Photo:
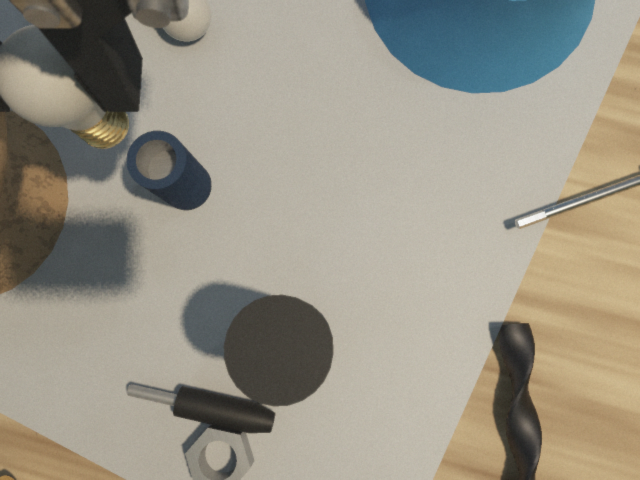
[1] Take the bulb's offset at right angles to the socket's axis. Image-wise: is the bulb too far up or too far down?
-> Too far down
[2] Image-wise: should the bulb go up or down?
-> Up
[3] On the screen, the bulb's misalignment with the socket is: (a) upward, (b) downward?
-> (b) downward
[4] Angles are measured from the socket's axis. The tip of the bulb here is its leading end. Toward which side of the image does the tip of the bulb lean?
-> Right
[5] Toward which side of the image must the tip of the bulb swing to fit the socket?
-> Left
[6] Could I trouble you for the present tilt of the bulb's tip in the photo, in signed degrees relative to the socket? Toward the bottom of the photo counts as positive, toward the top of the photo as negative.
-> +5°
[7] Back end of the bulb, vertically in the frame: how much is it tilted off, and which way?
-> 5°, up
